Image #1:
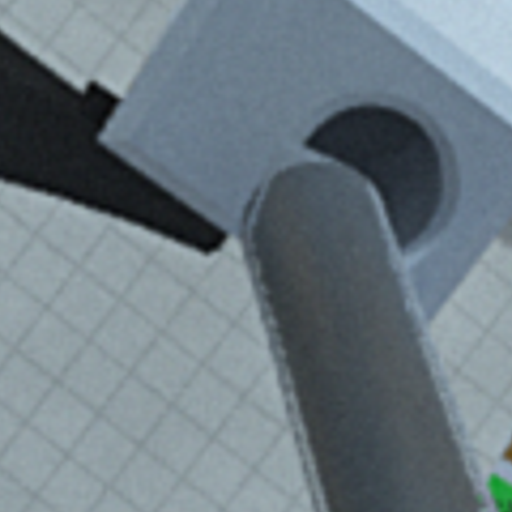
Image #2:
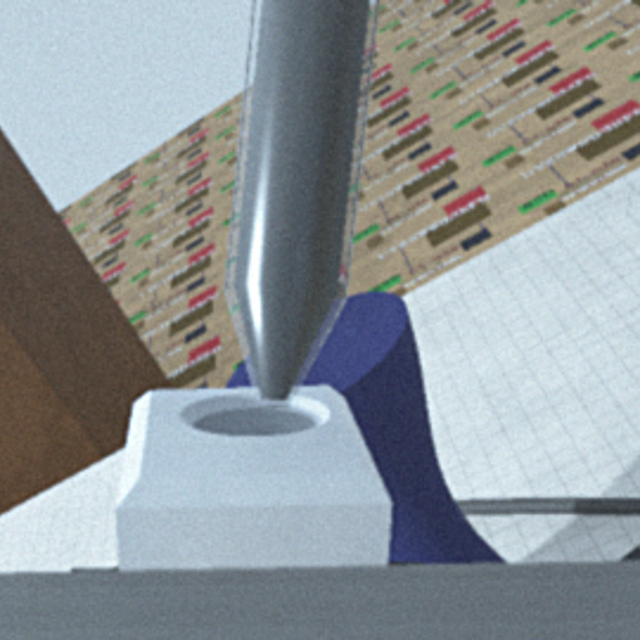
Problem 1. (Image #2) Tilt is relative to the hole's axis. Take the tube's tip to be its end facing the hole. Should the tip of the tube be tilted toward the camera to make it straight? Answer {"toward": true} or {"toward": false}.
{"toward": false}
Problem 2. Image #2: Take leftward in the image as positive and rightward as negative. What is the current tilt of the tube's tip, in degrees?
5°
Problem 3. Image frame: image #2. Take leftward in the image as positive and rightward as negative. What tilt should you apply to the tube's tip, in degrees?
-5°
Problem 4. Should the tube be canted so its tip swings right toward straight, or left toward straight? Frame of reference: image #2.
Right
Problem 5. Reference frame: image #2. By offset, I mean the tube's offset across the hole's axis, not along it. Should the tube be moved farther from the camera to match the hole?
Yes
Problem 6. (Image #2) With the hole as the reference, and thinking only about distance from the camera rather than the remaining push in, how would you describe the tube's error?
Closer to the camera than the target
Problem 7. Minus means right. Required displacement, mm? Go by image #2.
2.3 mm
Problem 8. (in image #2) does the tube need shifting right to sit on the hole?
no
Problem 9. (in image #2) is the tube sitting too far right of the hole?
yes
